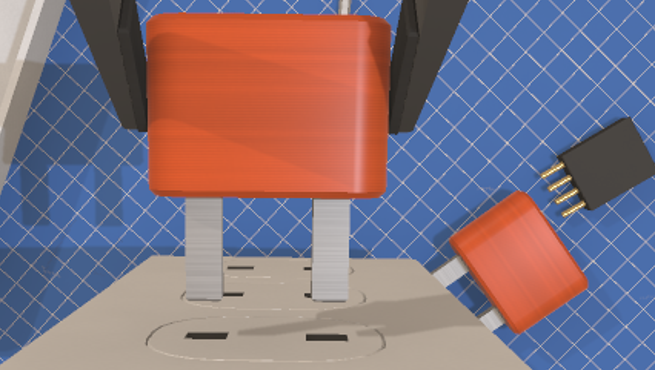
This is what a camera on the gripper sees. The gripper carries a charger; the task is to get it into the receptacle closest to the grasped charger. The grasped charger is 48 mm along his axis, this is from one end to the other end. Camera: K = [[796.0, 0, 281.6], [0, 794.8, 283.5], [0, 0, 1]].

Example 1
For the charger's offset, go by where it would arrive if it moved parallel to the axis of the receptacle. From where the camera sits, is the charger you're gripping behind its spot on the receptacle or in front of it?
In front
